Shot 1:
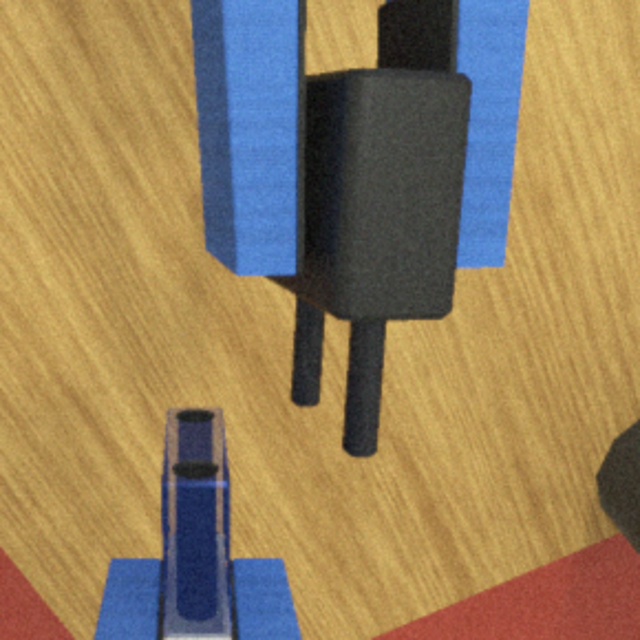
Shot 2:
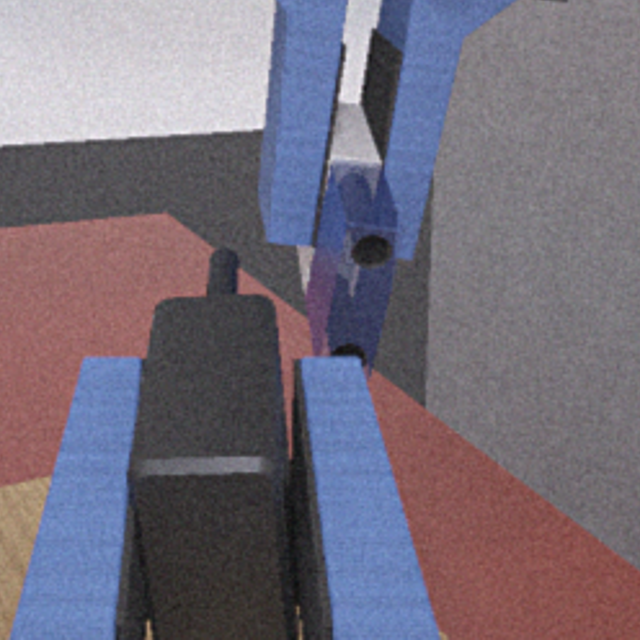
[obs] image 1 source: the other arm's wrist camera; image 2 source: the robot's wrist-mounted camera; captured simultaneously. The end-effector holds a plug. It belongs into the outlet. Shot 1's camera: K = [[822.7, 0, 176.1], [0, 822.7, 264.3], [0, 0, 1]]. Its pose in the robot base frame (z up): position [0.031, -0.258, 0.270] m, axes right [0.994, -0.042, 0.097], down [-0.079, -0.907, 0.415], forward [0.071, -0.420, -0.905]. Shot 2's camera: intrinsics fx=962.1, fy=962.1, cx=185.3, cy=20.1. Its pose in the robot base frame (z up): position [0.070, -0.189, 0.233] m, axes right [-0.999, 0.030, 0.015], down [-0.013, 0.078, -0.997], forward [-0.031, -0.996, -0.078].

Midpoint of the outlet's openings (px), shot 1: x=195, y=439
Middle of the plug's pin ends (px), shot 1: x=329, y=426
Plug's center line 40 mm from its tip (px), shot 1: x=348, y=132
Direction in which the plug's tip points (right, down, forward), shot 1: [-0.03, 0.99, 0.16]
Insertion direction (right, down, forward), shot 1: [0.01, 0.99, 0.16]
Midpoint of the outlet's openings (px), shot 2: x=359, y=307
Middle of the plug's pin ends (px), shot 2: x=230, y=314
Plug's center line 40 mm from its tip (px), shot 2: x=219, y=543
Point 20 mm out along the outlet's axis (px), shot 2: x=382, y=404
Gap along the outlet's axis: 0 mm
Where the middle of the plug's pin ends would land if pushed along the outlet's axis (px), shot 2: x=230, y=313
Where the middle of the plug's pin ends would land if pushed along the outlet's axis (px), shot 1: x=329, y=428

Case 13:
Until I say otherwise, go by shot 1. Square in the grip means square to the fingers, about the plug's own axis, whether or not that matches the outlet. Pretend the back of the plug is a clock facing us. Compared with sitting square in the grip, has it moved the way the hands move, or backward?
It has moved backward, 5°.

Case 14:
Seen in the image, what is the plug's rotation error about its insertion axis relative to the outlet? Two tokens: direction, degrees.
anticlockwise 13

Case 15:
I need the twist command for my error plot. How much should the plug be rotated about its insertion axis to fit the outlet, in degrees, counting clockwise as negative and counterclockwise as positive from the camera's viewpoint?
-13°

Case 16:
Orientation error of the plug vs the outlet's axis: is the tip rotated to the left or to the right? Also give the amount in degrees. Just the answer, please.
Left, 3 degrees

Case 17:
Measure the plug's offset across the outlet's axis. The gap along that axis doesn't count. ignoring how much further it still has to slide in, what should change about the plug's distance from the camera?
make it closer

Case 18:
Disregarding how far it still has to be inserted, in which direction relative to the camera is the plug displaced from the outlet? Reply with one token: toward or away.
away
